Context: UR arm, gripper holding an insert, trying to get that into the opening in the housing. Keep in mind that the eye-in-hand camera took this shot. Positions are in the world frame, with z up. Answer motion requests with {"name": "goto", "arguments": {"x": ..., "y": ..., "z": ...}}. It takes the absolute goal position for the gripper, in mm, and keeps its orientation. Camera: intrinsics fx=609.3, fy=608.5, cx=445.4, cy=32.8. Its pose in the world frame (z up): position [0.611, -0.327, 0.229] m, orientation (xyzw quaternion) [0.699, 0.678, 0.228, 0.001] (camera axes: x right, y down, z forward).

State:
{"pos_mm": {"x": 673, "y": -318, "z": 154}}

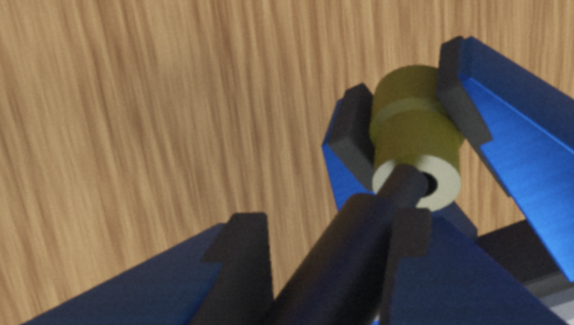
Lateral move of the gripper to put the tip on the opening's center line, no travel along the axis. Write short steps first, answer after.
Now at {"x": 673, "y": -318, "z": 154}
Move by {"x": 4, "y": 1, "z": -1}
x: 673 + 4 = 677
y: -318 + 1 = -317
z: 154 - 1 = 153
Final answer: {"name": "goto", "arguments": {"x": 677, "y": -317, "z": 153}}
